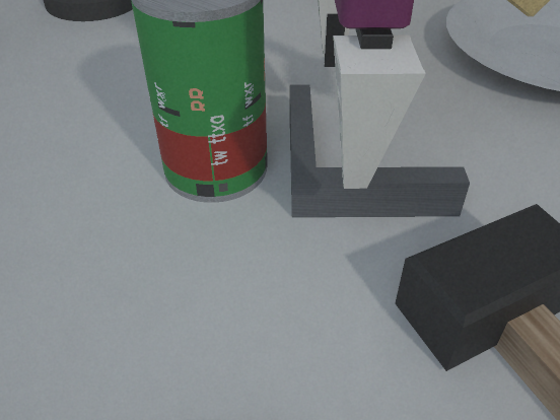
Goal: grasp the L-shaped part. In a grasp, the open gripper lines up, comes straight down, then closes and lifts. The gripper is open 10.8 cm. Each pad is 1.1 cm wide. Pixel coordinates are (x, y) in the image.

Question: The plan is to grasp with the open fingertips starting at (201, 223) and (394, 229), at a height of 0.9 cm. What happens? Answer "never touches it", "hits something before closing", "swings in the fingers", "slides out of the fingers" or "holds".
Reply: never touches it
